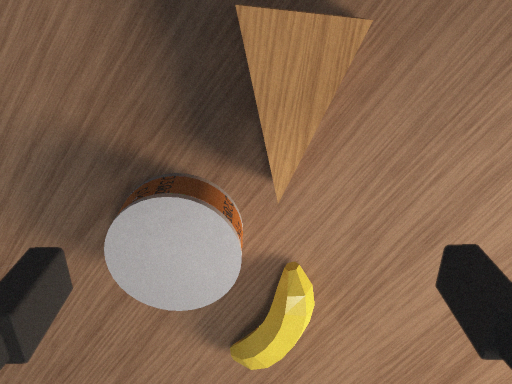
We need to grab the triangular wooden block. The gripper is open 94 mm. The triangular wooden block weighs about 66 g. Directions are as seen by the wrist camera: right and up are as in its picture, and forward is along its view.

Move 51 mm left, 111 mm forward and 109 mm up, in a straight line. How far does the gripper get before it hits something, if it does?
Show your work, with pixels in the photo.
Path of the gripper's tip: (254, 267) to (158, 21)
Height above the table: 161 mm to 14 mm
After 145 mm, a finger hits the triangular wooden block at (274, 47).
Answer: About 145 mm

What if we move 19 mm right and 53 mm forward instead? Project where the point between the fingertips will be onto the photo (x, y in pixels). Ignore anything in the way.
(304, 241)

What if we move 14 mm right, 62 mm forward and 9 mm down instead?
(290, 262)

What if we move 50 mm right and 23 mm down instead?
(449, 356)

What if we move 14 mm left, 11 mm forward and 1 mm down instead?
(206, 262)
